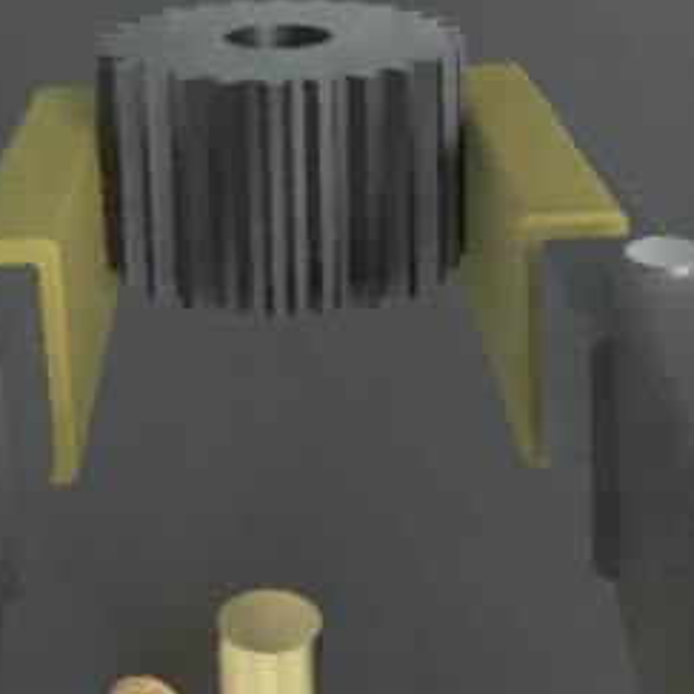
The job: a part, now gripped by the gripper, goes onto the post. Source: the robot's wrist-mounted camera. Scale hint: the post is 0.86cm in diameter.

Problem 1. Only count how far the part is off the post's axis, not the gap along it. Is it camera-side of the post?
No.

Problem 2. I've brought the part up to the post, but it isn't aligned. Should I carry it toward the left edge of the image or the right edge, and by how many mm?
The left edge, 1.8 mm
